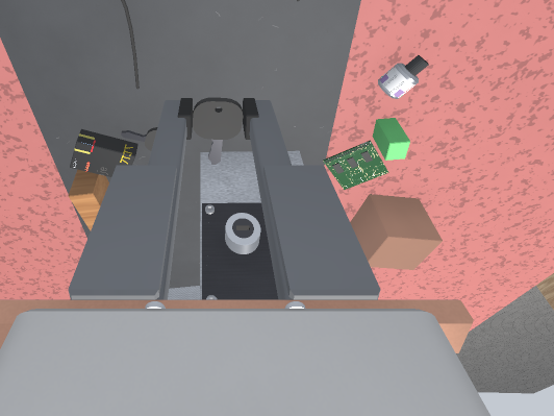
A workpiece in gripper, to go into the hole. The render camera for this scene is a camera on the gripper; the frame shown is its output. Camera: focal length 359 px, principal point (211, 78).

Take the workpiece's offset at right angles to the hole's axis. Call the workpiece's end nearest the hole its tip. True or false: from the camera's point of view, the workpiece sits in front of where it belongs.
False
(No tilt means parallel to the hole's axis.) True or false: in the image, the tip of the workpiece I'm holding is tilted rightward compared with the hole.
False
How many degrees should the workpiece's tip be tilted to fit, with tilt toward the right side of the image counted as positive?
3°
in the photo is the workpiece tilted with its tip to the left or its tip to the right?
left
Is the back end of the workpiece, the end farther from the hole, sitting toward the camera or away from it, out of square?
Away from it
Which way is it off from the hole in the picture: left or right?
Left
